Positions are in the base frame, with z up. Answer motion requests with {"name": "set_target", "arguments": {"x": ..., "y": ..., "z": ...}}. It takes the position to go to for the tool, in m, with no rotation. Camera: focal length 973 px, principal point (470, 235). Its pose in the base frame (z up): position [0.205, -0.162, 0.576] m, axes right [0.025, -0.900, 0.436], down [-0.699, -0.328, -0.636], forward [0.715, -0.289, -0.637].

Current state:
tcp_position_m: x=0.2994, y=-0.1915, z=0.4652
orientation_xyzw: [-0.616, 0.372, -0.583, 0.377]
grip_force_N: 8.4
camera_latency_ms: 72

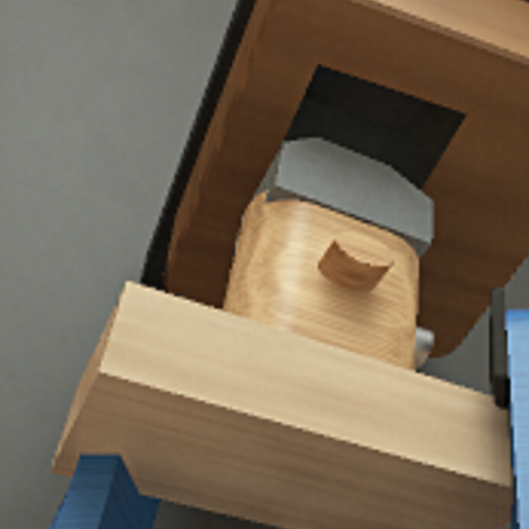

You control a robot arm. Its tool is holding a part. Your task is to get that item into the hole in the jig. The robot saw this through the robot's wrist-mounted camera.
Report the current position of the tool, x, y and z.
x=0.2994, y=-0.1915, z=0.4652

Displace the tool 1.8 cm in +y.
{"name": "set_target", "arguments": {"x": 0.2994, "y": -0.1735, "z": 0.4652}}
